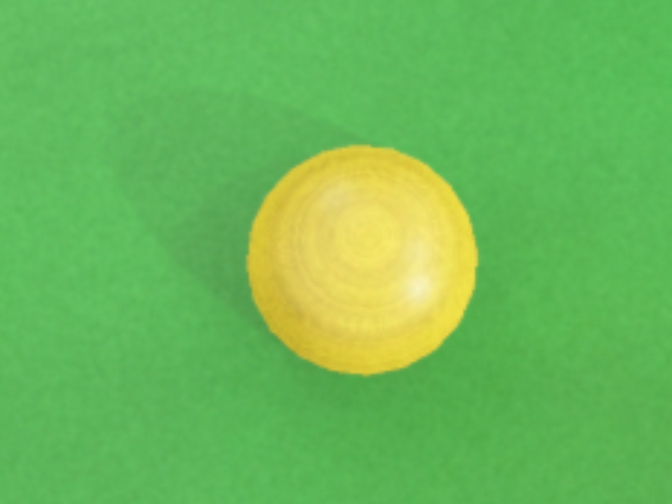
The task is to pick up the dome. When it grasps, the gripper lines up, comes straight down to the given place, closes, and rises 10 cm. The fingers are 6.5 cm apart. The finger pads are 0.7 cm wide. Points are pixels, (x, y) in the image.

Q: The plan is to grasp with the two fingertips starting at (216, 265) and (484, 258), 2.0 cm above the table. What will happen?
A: It slips out of the fingers as they lift.
